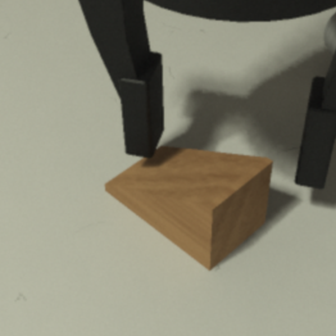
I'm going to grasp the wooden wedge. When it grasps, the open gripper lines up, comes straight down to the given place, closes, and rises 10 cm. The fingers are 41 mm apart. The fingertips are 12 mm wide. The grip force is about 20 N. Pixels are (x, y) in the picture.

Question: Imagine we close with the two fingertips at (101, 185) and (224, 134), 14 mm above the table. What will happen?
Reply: It slips out as the fingers close.
